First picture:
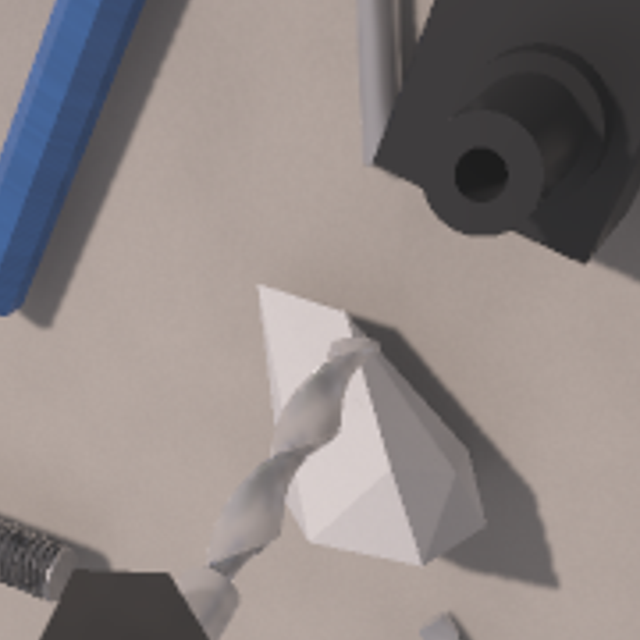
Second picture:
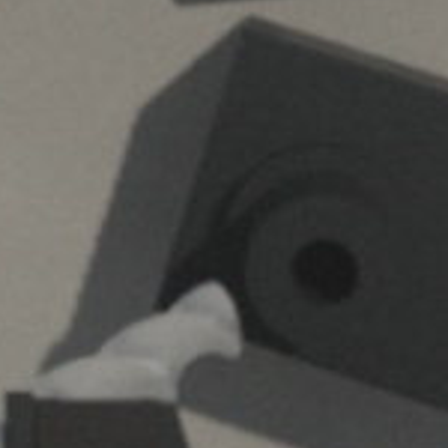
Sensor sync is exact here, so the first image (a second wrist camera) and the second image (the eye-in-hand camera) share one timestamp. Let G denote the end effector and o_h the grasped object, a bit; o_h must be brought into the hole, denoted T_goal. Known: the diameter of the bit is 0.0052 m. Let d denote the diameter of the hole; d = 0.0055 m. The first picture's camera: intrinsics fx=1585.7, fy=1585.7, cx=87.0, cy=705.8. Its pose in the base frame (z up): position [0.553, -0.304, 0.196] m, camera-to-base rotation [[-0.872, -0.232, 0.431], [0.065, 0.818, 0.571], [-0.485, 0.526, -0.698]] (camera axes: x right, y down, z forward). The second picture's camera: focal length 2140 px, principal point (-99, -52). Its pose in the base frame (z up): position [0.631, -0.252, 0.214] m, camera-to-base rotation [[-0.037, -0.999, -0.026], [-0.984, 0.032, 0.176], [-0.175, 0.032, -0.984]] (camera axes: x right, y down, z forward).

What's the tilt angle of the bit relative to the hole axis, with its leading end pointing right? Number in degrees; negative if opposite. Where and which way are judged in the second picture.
16.1

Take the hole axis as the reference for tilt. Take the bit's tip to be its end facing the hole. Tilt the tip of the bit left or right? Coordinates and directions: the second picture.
Left

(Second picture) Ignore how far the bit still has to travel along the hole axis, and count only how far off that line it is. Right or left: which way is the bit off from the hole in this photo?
It's off to the left.

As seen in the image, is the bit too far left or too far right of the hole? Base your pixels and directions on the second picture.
Too far left

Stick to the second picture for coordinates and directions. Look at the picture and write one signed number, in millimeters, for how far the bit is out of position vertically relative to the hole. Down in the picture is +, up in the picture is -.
-1.7 mm

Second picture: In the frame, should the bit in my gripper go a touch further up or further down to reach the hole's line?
down
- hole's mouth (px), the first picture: (480, 175)
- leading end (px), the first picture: (354, 347)
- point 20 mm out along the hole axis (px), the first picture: (412, 239)
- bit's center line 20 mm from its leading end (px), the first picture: (267, 494)
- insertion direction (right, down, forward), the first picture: [0.49, -0.53, 0.70]
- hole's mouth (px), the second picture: (324, 272)
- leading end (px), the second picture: (220, 319)
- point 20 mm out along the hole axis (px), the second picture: (329, 323)
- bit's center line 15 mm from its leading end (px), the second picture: (146, 366)
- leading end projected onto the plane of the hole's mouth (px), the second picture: (230, 248)
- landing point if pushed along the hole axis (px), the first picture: (456, 245)

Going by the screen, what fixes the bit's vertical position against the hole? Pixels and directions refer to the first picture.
Bring it higher
